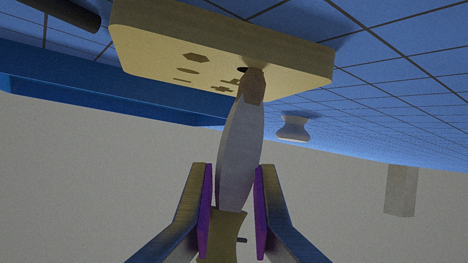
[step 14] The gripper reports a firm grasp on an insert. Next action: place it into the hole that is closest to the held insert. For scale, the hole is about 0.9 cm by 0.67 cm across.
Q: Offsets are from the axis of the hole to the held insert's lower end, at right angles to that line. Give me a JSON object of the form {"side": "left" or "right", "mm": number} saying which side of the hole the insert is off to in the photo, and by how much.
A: {"side": "right", "mm": 1.6}
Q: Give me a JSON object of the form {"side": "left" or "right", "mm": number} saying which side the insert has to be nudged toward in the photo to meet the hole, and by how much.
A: {"side": "left", "mm": 1.6}
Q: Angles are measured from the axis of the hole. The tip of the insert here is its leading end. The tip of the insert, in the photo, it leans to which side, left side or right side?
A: right
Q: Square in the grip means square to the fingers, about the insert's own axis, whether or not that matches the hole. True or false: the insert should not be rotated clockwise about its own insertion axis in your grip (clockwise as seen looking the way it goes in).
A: True
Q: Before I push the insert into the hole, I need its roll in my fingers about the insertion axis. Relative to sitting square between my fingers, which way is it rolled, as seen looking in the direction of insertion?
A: Clockwise
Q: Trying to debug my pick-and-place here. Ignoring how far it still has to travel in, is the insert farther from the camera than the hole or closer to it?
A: Closer
